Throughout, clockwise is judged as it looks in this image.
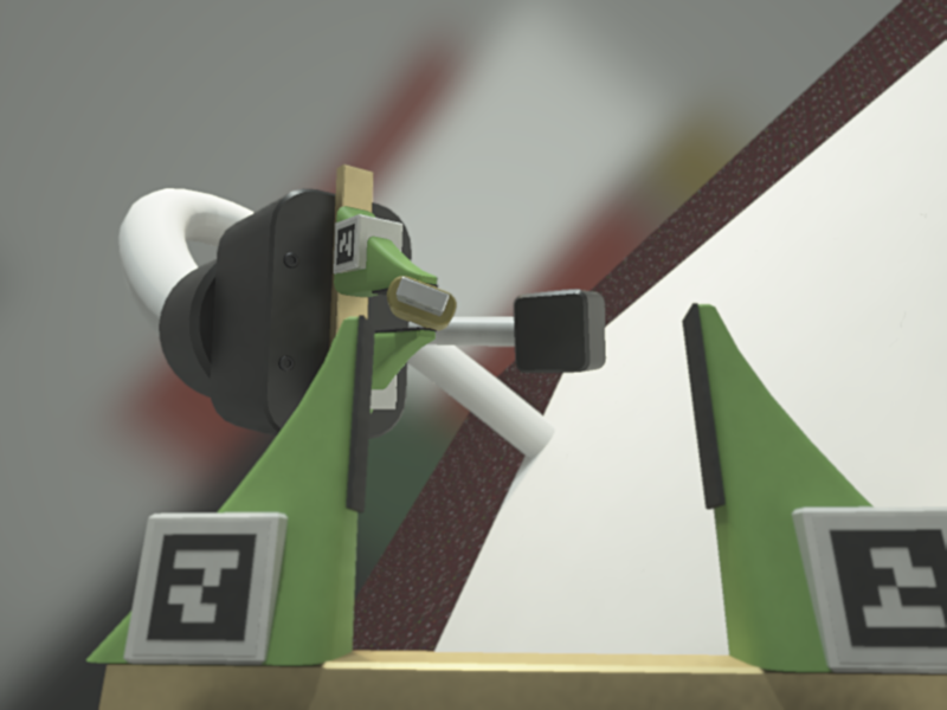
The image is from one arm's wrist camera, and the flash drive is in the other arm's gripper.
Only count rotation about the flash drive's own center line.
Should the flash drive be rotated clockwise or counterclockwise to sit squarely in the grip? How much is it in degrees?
18.4° counterclockwise
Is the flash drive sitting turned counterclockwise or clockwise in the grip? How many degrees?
18.4° clockwise
